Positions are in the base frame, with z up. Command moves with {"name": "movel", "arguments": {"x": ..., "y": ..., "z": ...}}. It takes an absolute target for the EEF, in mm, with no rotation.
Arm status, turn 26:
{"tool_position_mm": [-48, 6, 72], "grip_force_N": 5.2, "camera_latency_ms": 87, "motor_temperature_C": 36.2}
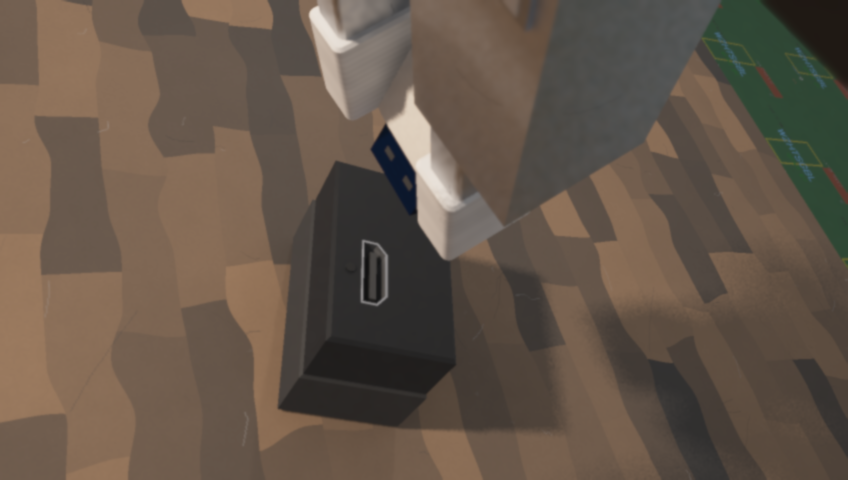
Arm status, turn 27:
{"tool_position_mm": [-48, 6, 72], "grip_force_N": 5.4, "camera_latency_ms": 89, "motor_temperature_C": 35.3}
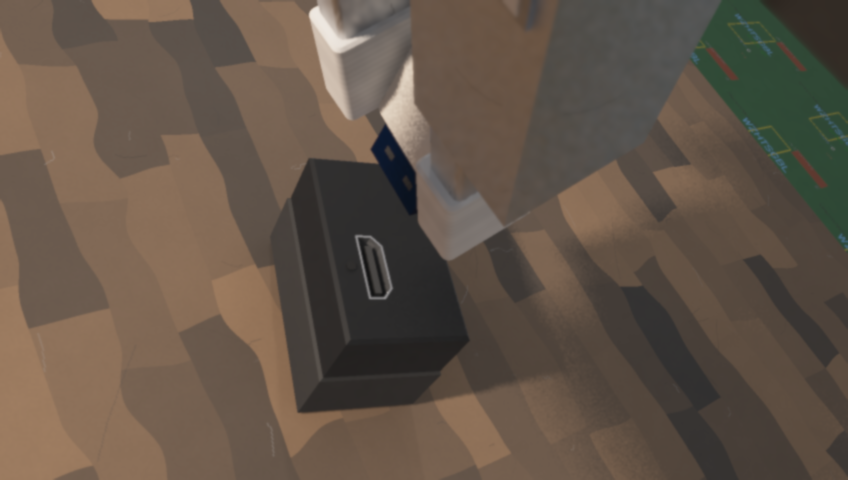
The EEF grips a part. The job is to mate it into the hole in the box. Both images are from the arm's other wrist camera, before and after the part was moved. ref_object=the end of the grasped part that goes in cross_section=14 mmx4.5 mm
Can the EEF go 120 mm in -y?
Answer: {"name": "movel", "arguments": {"x": -48, "y": -114, "z": 72}}

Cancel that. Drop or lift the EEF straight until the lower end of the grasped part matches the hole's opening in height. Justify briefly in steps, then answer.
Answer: Now at [-48, 6, 72]
Move by [0, 0, -29]
x: -48 + 0 = -48
y: 6 + 0 = 6
z: 72 - 29 = 43
Answer: {"name": "movel", "arguments": {"x": -48, "y": 6, "z": 43}}
